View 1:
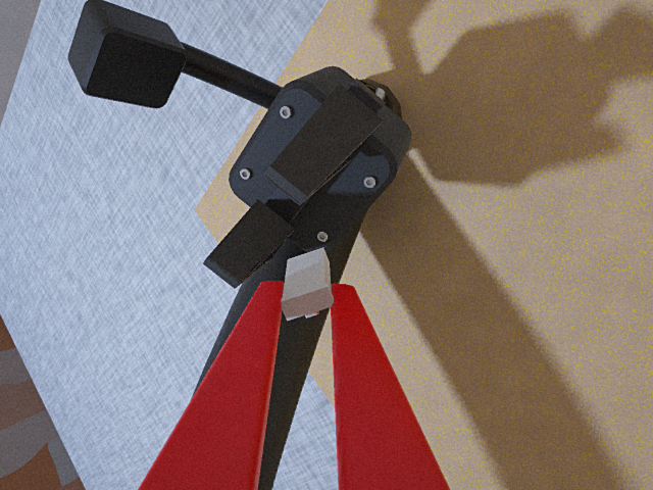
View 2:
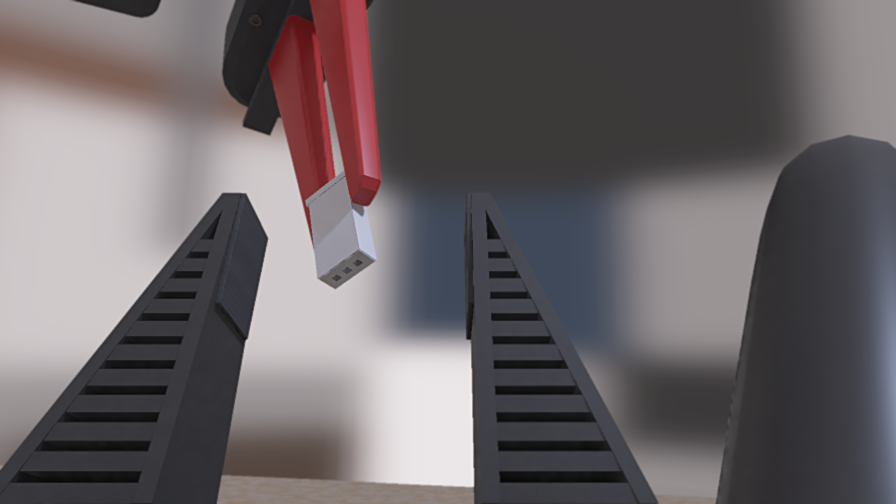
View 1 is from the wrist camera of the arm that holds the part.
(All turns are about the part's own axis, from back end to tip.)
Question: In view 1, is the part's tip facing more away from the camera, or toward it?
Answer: Away
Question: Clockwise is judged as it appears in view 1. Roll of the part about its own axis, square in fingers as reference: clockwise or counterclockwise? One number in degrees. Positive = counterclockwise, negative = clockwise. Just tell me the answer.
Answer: 23
